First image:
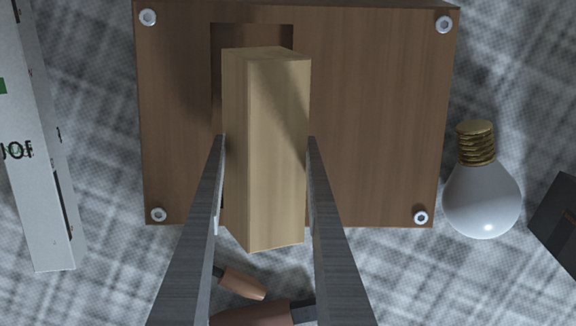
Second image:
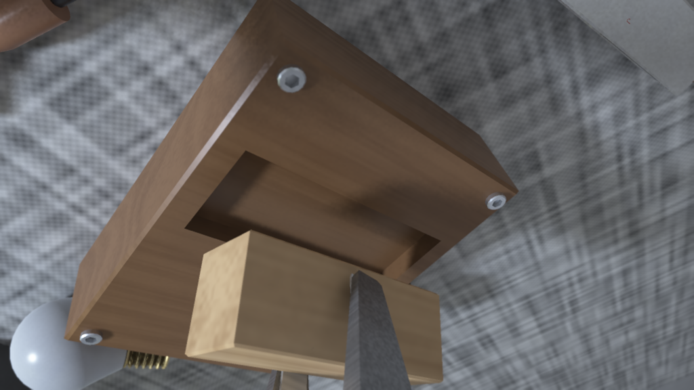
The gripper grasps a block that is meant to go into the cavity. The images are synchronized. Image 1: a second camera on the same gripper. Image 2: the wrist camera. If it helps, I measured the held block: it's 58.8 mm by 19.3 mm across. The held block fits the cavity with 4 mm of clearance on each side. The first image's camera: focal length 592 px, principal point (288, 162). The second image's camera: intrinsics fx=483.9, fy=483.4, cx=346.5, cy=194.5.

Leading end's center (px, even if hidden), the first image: (250, 137)
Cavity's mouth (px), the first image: (251, 121)
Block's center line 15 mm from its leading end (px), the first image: (268, 151)
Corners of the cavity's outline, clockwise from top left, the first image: (209, 22), (293, 24), (287, 209), (213, 208)
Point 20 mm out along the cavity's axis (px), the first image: (249, 140)
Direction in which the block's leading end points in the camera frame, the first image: [-0.43, -0.32, 0.84]
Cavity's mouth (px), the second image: (325, 235)
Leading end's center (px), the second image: (332, 274)
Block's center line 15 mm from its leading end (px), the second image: (328, 336)
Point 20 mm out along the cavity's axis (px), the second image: (342, 297)
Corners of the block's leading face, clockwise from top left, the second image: (207, 251), (251, 229), (436, 293), (386, 304)
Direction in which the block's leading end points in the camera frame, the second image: [0.04, -0.89, 0.46]
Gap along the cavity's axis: 13.6 mm
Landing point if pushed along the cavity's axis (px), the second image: (321, 233)
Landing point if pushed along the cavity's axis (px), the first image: (251, 125)

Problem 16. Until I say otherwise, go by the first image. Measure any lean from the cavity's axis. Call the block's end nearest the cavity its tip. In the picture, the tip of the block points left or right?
left

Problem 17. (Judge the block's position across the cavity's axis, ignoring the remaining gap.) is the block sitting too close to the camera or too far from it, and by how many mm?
too far from the camera, 1.4 mm

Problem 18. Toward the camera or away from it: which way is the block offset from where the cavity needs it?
Away

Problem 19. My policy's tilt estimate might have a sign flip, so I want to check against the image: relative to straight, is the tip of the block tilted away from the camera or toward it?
The tip is tilted away from the camera.
